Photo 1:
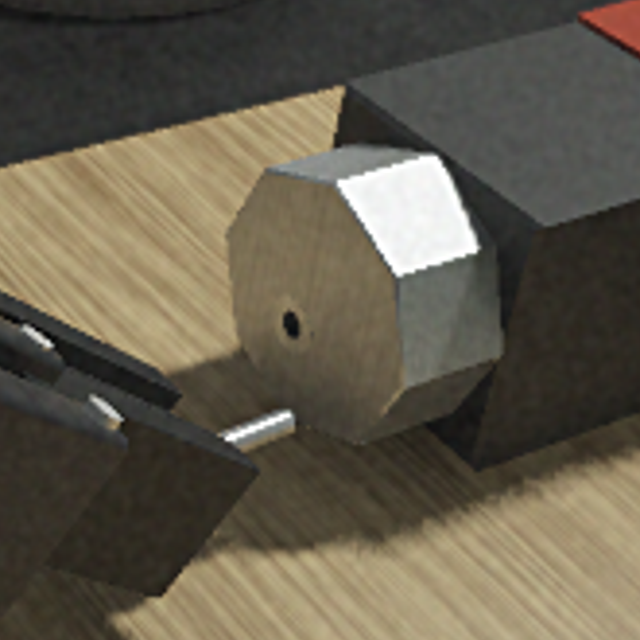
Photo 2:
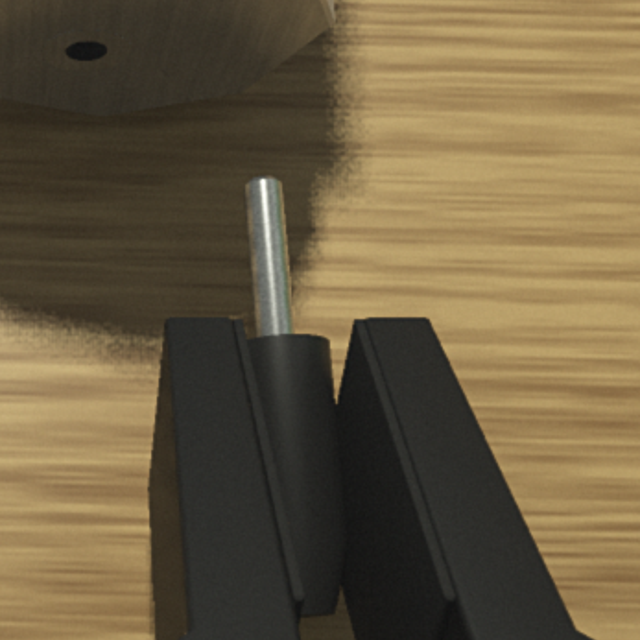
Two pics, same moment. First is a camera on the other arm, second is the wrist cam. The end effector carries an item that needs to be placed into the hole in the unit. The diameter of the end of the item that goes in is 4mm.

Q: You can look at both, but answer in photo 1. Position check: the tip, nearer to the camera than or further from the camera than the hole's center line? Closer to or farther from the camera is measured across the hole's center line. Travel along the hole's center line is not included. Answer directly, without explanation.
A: nearer
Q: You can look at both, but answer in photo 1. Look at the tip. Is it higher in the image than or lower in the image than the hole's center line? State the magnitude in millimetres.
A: lower, 13.5 mm
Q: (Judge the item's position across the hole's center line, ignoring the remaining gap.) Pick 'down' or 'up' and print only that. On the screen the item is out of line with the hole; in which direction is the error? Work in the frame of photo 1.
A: down
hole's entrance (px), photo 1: [292, 324]
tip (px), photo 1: [289, 420]
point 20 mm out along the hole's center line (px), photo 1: [186, 357]
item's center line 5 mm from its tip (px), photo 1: [262, 431]
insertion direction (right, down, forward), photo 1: [0.88, -0.25, 0.40]
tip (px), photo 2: [261, 180]
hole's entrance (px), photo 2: [86, 50]
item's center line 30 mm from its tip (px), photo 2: [286, 462]
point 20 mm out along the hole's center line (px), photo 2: [88, 229]
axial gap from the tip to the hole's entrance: 14.3 mm
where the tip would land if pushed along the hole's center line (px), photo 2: [257, 54]
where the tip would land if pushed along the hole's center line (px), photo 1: [365, 394]
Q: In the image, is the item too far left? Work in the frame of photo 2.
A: No
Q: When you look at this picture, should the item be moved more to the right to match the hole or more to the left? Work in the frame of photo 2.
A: left
